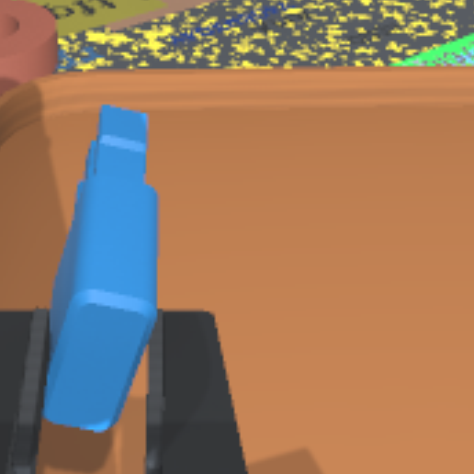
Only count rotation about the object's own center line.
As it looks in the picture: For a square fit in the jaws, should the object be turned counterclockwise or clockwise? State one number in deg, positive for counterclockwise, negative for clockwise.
15
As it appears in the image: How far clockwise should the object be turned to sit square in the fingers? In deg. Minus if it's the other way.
-15
